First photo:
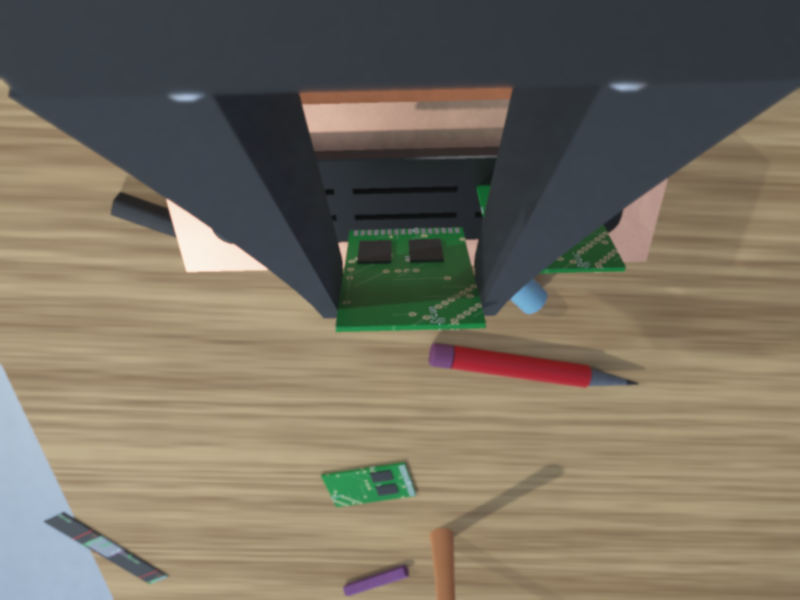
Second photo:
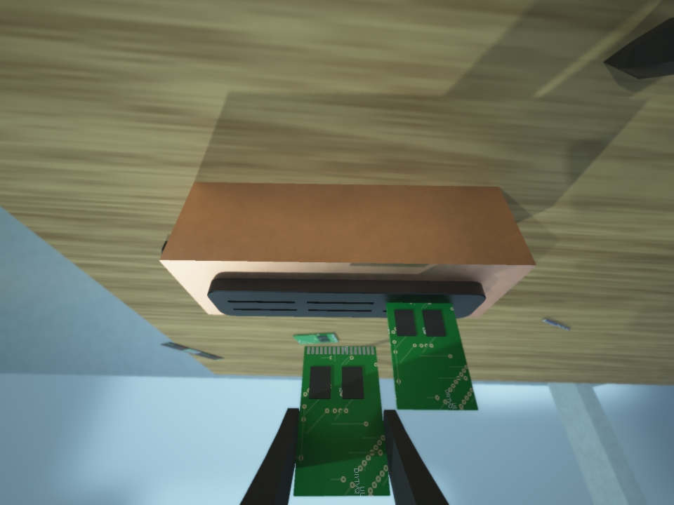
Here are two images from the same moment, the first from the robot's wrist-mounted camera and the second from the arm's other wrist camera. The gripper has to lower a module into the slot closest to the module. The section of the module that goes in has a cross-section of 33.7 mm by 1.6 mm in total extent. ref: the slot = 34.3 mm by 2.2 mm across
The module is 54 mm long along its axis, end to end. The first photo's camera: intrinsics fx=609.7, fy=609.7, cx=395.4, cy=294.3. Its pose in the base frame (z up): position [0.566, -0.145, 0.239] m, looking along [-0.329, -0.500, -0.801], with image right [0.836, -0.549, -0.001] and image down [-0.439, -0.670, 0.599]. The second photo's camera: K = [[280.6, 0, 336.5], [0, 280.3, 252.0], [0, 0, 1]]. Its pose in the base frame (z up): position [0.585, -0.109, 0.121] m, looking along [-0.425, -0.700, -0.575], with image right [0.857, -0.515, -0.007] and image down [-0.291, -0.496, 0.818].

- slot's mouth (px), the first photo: (405, 190)
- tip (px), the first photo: (405, 231)
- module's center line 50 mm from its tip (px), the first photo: (410, 319)
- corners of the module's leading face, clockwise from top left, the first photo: (349, 230), (462, 227), (462, 232), (350, 235)
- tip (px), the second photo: (340, 346)
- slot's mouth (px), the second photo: (340, 302)
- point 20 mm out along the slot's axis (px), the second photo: (340, 342)
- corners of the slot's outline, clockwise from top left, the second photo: (306, 301), (374, 302), (373, 304), (307, 303)
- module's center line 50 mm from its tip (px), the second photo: (341, 482)
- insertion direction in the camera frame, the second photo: [0.01, -0.82, 0.57]
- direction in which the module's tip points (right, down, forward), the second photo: [0.00, -0.74, 0.67]
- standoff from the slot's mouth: 0.021 m
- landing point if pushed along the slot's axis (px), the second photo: (340, 305)
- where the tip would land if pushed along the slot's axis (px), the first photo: (405, 197)
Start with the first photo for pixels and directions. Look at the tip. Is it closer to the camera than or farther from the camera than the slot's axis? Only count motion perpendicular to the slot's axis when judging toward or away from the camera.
farther
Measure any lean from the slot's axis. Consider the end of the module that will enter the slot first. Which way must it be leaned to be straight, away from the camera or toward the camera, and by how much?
Toward the camera, 7.2°
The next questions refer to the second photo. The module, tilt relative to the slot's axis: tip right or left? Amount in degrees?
left, 0.7°
